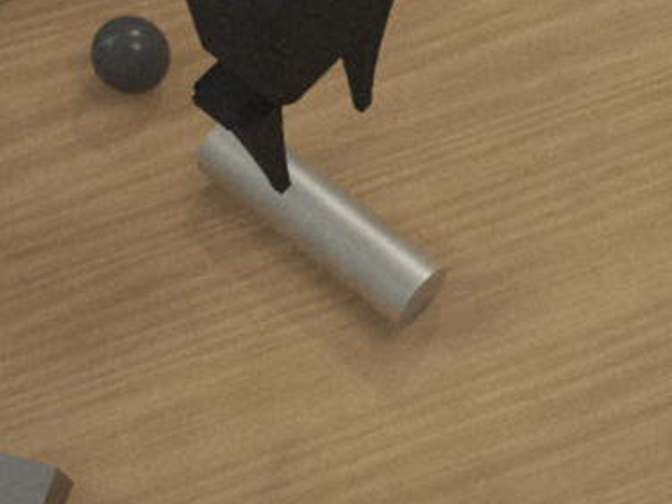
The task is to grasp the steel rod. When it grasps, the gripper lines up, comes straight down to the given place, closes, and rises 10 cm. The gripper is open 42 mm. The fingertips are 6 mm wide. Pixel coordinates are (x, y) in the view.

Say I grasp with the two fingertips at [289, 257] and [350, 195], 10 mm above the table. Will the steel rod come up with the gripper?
Yes
